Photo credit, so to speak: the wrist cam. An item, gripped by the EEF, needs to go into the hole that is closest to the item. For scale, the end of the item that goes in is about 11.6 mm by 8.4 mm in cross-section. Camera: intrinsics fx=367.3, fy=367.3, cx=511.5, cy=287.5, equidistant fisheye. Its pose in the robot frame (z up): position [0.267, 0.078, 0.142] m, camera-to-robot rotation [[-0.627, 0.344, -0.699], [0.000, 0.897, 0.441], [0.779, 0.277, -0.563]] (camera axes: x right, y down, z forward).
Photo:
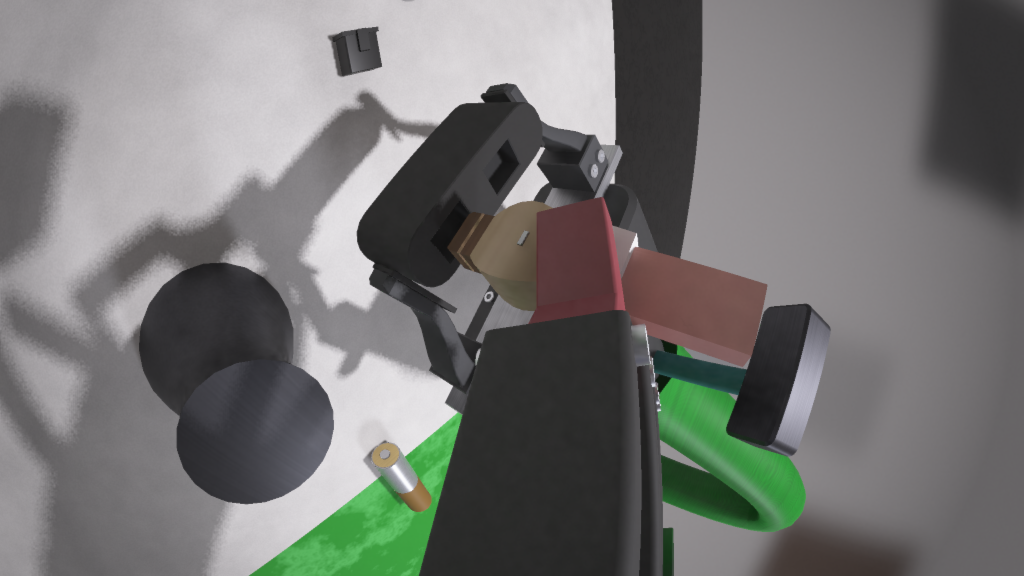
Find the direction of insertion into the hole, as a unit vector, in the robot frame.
[0.02, -0.03, -1.00]

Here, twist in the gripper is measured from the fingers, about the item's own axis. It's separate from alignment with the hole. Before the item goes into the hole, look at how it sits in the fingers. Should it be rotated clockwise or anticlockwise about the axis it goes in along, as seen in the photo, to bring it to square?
It should be rotated anticlockwise.

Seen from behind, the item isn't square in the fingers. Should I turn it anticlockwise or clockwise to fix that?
anticlockwise

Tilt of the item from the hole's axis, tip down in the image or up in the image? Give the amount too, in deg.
1.2° down

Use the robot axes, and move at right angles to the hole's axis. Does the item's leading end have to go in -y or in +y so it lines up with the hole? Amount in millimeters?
2 mm -y

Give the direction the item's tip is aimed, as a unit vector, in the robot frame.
[0.06, -0.03, -1.00]

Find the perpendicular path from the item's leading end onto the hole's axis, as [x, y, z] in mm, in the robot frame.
[0.9, -1.7, 0.1]

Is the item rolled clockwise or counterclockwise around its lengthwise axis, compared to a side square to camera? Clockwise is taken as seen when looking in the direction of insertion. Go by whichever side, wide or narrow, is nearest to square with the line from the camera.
clockwise

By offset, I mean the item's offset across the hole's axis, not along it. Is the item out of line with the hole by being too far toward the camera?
No

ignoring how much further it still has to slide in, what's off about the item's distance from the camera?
it's too far

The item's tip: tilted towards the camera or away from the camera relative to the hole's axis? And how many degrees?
2.2° towards

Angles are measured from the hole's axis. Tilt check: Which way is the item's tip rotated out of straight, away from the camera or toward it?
The tip is rotated 2.2° toward the camera.
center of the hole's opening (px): [455, 231]
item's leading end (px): [465, 239]
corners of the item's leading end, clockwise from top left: [469, 214], [481, 231], [461, 263], [447, 247]
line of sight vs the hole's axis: 46.4°
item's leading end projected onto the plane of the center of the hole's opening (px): [458, 237]
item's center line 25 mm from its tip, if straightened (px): [550, 265]
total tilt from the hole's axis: 2.5°
